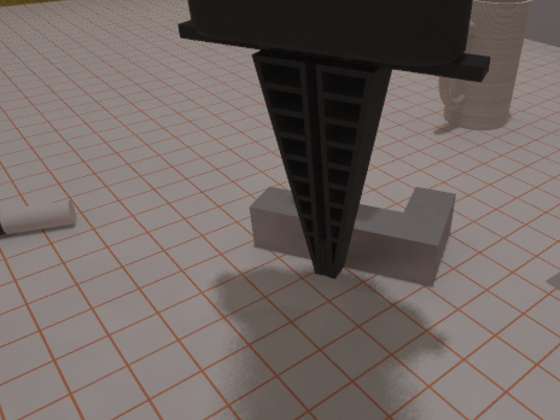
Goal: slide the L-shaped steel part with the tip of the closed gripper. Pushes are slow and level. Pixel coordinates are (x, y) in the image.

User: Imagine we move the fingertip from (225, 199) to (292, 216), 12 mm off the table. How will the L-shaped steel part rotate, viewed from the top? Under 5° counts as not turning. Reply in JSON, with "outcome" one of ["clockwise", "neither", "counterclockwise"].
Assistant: {"outcome": "neither"}
